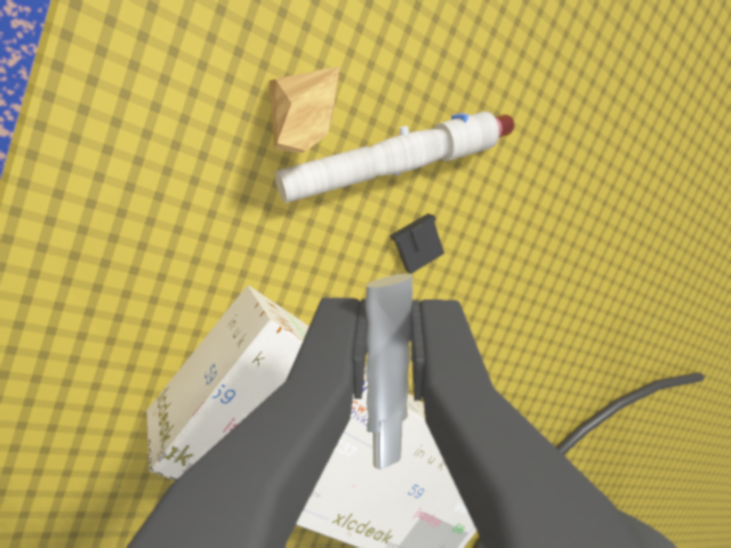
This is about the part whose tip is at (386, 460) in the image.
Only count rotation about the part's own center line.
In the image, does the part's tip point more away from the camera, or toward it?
away

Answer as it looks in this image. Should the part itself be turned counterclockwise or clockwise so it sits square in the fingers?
clockwise

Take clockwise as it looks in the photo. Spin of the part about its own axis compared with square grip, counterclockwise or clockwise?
counterclockwise

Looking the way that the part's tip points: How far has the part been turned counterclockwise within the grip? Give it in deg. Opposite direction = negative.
+32
